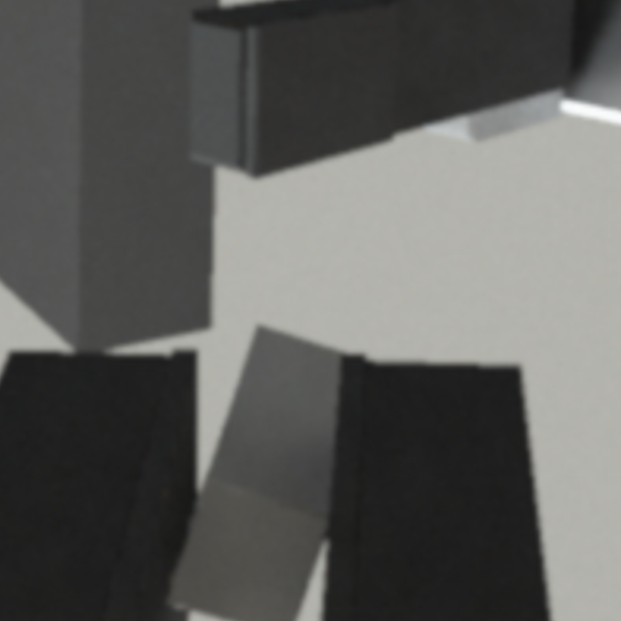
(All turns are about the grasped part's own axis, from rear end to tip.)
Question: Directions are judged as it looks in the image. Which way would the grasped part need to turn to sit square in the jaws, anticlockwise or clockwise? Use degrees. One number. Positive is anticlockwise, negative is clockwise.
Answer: 16
